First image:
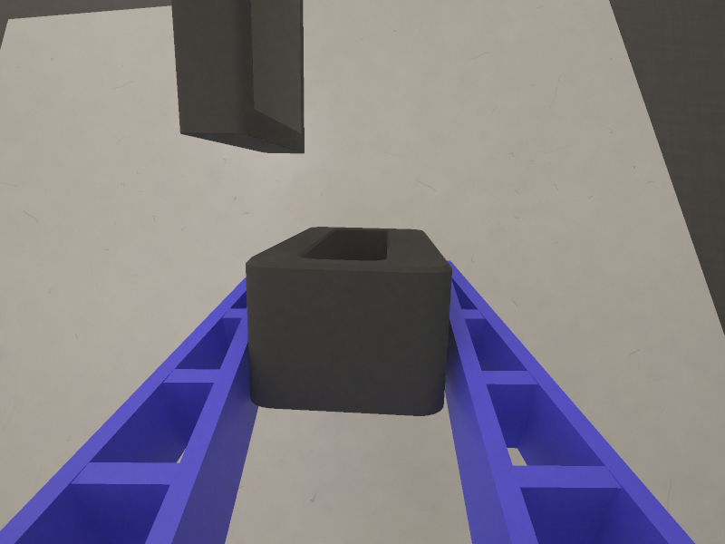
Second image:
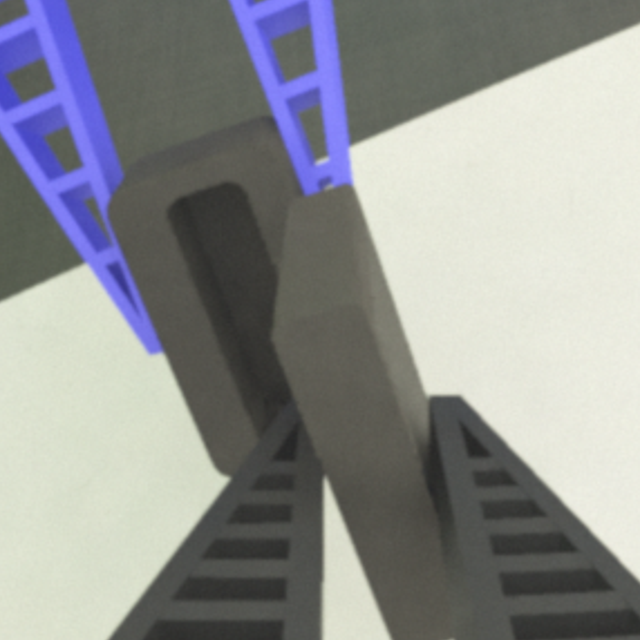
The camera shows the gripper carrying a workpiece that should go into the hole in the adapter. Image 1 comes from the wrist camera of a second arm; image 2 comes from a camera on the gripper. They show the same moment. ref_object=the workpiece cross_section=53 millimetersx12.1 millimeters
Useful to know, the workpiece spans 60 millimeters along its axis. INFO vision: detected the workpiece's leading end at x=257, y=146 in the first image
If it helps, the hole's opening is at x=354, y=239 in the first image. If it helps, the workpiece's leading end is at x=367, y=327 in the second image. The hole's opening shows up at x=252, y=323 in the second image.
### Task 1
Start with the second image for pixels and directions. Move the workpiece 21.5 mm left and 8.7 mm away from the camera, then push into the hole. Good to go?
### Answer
Yes. It's already straight, so go ahead.

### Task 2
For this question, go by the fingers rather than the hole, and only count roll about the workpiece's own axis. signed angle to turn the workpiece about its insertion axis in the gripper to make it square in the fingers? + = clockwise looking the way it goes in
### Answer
+18°
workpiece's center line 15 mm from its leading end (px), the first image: x=255, y=77
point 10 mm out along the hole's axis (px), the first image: x=355, y=197
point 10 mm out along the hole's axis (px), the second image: x=249, y=342
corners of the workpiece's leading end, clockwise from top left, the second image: x=285, y=201, x=352, y=179, x=443, y=443, x=381, y=462
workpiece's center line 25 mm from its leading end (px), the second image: x=372, y=385
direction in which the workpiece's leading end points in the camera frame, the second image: [-0.02, -0.30, 0.95]
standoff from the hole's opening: 21.4 mm
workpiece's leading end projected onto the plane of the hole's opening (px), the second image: x=364, y=286
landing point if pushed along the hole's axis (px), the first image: x=259, y=237
